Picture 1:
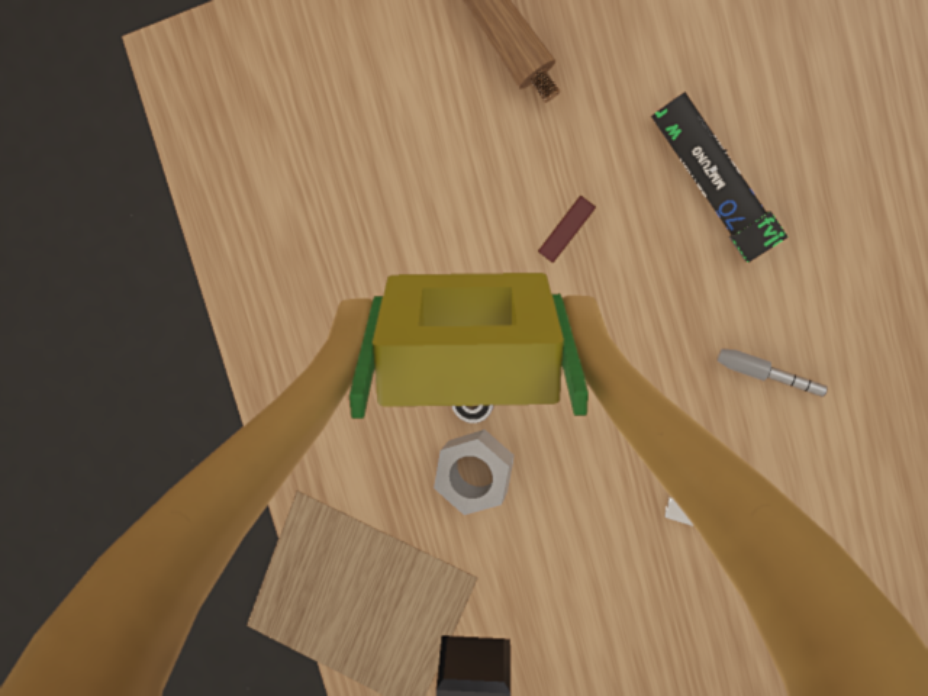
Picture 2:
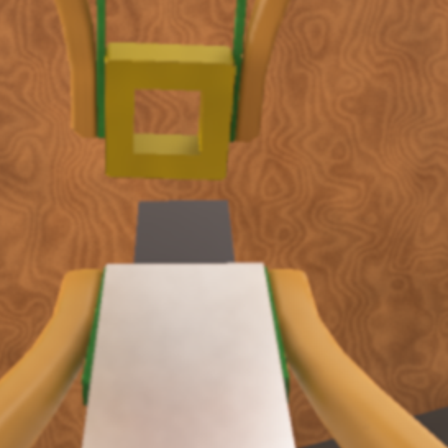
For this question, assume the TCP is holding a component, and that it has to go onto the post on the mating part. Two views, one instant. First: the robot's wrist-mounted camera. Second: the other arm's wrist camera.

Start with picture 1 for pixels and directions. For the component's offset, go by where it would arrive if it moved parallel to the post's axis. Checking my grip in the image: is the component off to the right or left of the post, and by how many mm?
Left, 3.2 mm
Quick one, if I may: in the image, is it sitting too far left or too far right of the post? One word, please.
left
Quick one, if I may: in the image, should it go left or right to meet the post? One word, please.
right
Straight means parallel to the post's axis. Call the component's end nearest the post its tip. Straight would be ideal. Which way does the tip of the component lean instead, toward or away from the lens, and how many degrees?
Away from the lens, 4°
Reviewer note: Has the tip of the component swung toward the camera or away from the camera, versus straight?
The tip has swung 4° away from the camera.
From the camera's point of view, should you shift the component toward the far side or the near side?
The near side
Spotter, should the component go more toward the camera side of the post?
Yes
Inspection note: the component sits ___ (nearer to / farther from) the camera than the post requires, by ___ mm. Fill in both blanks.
Farther from, 3.6 mm
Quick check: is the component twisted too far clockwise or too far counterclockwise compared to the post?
counterclockwise
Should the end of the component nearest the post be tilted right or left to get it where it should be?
left
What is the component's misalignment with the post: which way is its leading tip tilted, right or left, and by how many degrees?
Right, 2 degrees
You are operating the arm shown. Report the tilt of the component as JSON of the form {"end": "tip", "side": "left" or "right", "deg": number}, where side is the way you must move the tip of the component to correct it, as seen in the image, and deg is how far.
{"end": "tip", "side": "left", "deg": 2}
